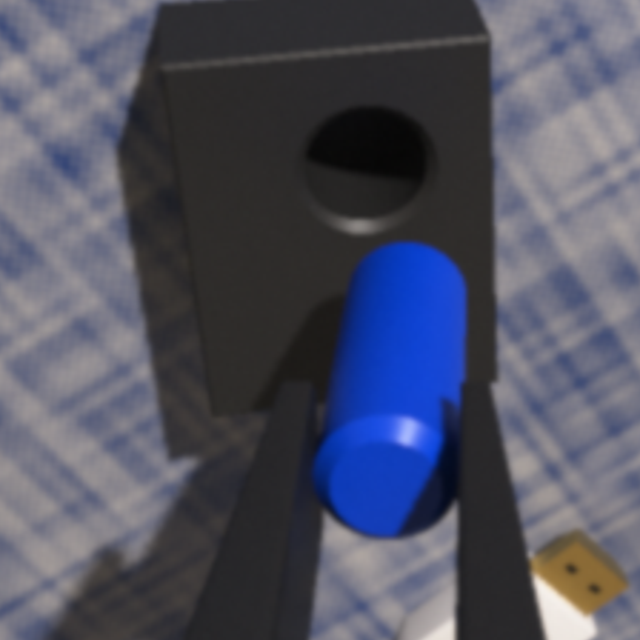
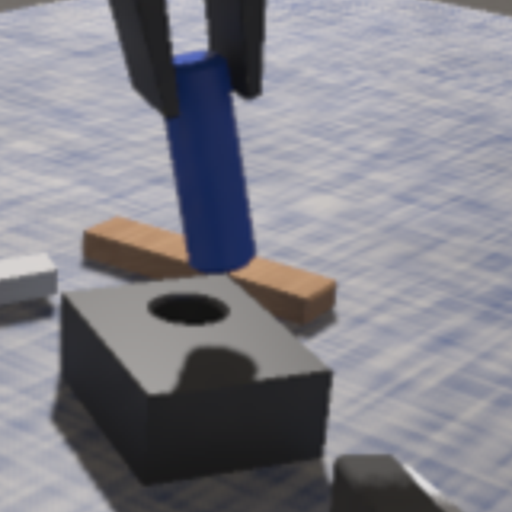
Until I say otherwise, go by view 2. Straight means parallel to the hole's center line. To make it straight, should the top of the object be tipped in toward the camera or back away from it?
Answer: It should be tipped 2 degrees in toward the camera.
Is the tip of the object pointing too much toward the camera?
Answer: Yes
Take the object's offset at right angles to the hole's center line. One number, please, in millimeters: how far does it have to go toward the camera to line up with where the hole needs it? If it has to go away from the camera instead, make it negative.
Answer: -7 mm
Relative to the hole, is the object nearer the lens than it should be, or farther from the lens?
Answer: Nearer
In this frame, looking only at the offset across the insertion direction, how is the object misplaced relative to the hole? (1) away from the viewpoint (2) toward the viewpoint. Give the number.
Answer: 2
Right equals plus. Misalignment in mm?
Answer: 6 mm
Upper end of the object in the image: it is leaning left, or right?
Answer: left
